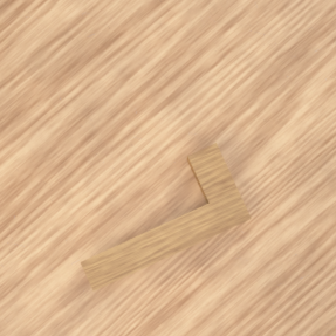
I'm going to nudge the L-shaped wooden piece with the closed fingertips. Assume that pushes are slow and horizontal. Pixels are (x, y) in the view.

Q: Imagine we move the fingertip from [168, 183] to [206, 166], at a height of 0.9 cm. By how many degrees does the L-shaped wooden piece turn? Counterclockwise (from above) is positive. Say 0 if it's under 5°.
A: -13
